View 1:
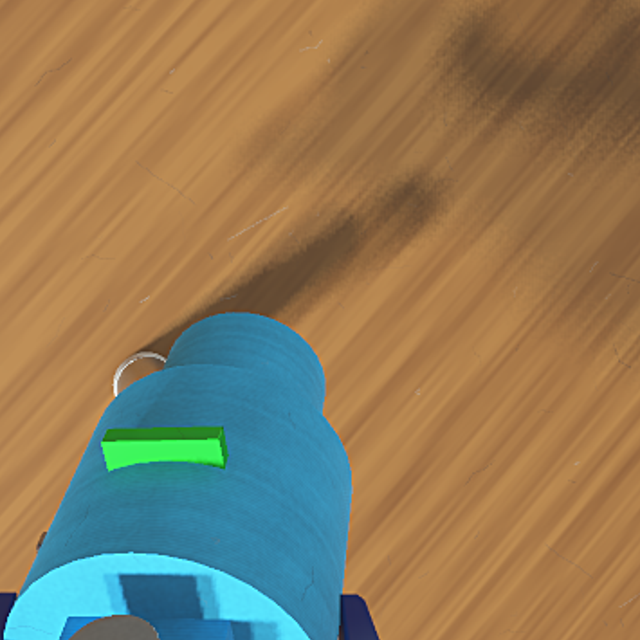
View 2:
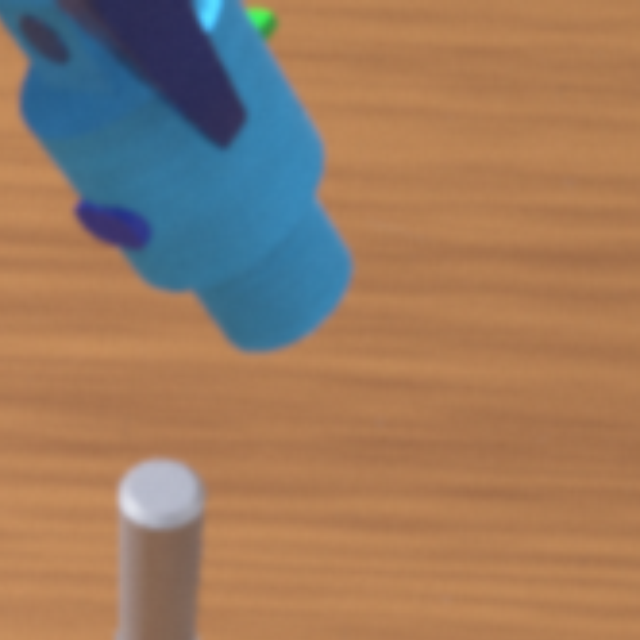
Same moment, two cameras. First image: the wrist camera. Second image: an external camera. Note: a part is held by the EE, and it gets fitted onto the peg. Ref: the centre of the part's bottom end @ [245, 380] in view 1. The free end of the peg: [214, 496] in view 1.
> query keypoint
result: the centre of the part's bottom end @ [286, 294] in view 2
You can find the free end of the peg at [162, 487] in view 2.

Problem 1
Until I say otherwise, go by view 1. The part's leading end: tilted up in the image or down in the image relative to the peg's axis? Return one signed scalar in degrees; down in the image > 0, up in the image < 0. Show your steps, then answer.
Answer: Leading end at [245, 380]
50 mm back along its center line: [182, 609]
If it were straight, that would be at [338, 467]
The difference has a component of 152.6 px down in the image
At about 7.98 px/mm, that's 152.6 / 7.98 = 19.1 mm
Its back end leans asin(19.1 / 50) = 22° that way, so its leading end points up in the image
Answer: -22
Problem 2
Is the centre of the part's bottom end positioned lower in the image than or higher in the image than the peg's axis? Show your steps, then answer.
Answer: Leading end at [245, 380], peg at [214, 496]
Gap along the axis ≈ 31.1 mm
Pushed straight on, it lands at [209, 348]
Its miss has a component of 149.0 px up in the image
Scale that way ≈ 4.98 px/mm
Offset = 149.0 / 4.98 = 29.9 mm
Answer: higher
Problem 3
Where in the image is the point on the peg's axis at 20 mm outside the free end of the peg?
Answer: [236, 532]
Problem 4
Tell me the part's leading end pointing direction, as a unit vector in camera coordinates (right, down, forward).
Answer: [0.17, -0.43, 0.88]
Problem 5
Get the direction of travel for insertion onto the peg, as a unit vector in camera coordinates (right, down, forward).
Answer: [-0.21, -0.06, 0.98]
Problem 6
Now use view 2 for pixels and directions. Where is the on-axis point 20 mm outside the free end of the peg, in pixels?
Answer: [164, 417]
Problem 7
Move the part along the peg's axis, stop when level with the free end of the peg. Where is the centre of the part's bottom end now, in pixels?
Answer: [273, 411]
